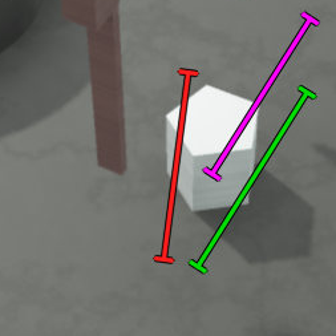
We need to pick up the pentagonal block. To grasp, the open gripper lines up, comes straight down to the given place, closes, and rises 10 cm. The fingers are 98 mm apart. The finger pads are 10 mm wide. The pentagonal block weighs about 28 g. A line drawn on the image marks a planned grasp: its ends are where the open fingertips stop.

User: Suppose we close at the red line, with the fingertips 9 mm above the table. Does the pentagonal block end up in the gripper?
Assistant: No
